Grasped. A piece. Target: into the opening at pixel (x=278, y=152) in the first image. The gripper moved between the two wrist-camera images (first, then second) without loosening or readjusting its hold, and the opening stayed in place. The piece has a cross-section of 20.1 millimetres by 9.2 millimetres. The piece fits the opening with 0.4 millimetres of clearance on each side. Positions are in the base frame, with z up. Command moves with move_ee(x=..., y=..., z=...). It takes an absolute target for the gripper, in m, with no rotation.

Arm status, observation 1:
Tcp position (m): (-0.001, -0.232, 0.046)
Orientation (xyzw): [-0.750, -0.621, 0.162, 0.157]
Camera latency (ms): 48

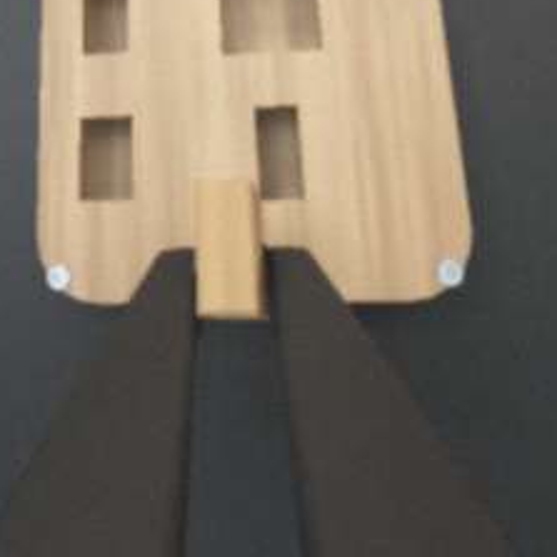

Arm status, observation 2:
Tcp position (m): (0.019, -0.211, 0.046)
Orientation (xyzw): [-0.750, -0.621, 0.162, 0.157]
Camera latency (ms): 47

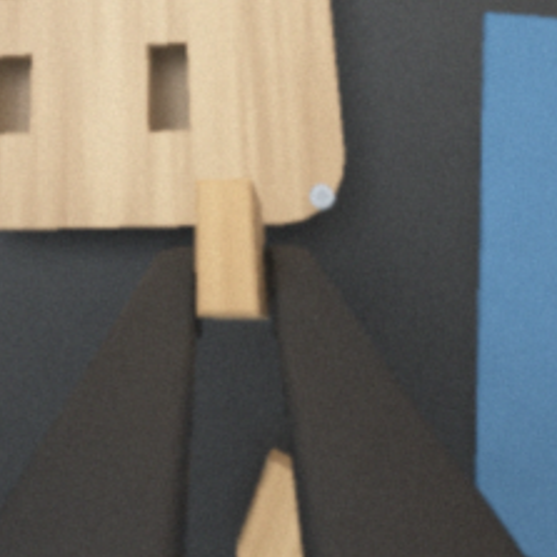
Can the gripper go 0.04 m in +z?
move_ee(x=0.019, y=-0.211, z=0.086)
